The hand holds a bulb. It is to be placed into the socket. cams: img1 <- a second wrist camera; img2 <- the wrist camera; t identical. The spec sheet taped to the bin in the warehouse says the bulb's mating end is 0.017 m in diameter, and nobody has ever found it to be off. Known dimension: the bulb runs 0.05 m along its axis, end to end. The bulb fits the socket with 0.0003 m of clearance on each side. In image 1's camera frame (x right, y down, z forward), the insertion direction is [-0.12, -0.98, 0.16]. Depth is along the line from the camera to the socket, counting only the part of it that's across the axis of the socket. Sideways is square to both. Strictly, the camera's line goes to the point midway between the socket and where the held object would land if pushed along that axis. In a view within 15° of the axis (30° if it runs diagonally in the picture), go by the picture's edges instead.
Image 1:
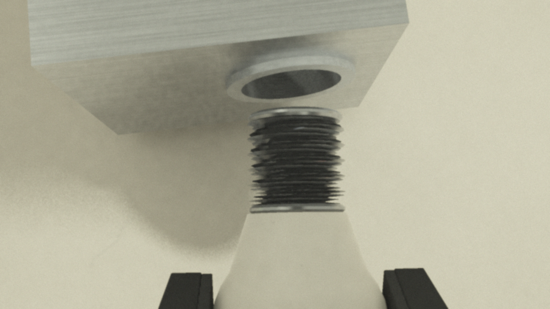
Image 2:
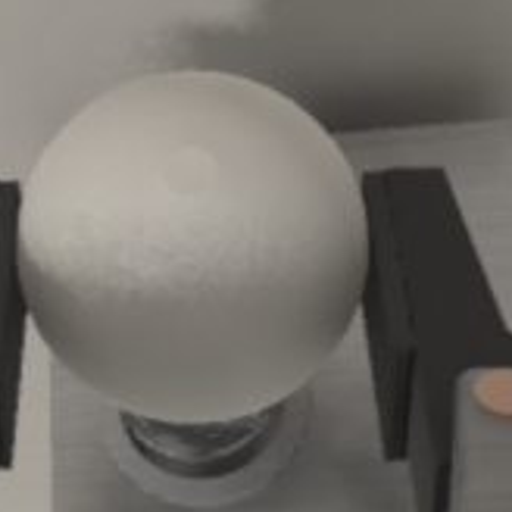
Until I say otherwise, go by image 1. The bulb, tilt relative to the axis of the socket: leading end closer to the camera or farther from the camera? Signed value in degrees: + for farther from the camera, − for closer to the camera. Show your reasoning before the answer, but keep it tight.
If it were straight, the bulb would be seen about 78° from end-on
It's seen about 80° from end-on
Its back end leans 80 - 78 = 2° farther from the camera, so its leading end points closer to the camera
=> -2
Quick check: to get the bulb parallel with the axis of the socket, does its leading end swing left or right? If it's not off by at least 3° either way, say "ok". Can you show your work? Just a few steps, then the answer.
Leading end at (295, 115)
30 mm back along its center line: (298, 291)
If it were straight, that would be at (318, 290)
The difference has a component of 19.2 px left
At about 6.01 px/mm, that's 19.2 / 6.01 = 3.2 mm
Its back end leans asin(3.2 / 30) = 6° that way, so its leading end points right
=> left
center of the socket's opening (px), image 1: (291, 85)
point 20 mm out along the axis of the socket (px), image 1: (306, 198)
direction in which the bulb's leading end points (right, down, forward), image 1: [-0.02, -0.99, 0.12]
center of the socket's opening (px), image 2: (201, 397)
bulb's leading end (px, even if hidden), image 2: (195, 384)
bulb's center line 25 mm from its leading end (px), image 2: (193, 293)
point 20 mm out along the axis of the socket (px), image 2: (178, 339)
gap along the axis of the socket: 5.4 mm
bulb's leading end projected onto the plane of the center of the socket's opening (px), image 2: (201, 398)
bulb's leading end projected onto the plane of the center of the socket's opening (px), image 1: (291, 85)
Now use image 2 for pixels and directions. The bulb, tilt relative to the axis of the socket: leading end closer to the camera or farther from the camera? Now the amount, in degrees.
0°
